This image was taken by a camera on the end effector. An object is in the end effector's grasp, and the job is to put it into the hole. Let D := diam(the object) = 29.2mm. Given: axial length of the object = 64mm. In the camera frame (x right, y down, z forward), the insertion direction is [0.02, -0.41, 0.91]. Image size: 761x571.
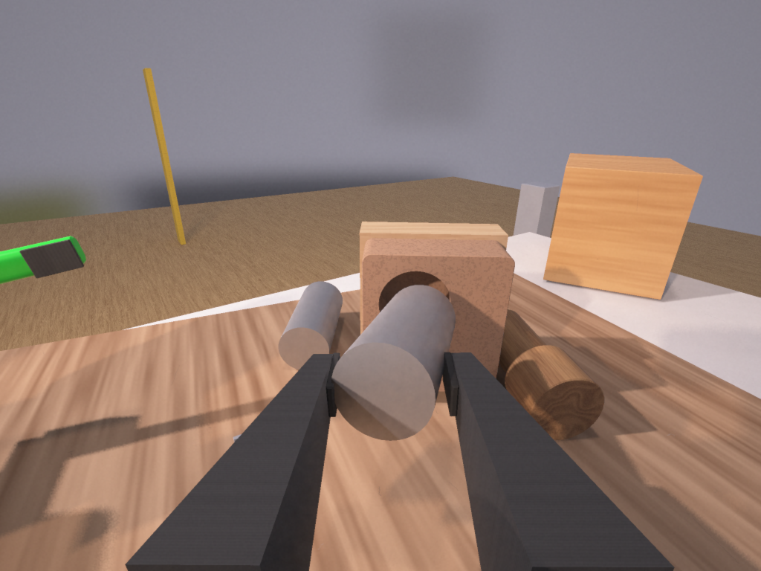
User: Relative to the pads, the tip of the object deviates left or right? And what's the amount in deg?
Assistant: right, 14 degrees

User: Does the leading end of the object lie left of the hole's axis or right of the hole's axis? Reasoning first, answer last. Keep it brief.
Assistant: Tip at x=420, y=318, hole at x=414, y=304
Gap along the axis ≈ 14.6 mm
Pushed straight in, it lands at x=418, y=302
Its miss has a component of 3.8 px right
Scale that way ≈ 2.19 px/mm
Offset = 3.8 / 2.19 = 1.7 mm
Answer: right

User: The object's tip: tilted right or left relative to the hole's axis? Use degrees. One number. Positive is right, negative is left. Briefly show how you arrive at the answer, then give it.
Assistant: Tip at x=420, y=318
50 mm back along its center line: x=393, y=370
If it were straight, that would be at x=433, y=397
The difference has a component of 35.1 px left
At about 3.28 px/mm, that's 35.1 / 3.28 = 10.7 mm
Its rear end leans asin(10.7 / 50) = 12° that way, so its tip points right
Answer: 12

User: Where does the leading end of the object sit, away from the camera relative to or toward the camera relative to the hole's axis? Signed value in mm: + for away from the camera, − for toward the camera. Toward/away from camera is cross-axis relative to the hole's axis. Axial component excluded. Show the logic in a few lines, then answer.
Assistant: Tip at x=420, y=318, hole at x=414, y=304
Gap along the axis ≈ 14.6 mm
Pushed straight in, it lands at x=418, y=302
Its miss has a component of 1.2 px toward the camera
Scale that way ≈ 1.95 px/mm
Offset = 1.2 / 1.95 = 0.6 mm
Answer: -0.6

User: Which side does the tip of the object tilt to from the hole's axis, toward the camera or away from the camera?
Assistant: away

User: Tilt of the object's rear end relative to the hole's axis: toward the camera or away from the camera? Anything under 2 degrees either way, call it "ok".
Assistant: toward
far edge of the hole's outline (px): x=419, y=335
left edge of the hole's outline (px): x=379, y=309
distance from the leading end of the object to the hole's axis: 1.9 mm
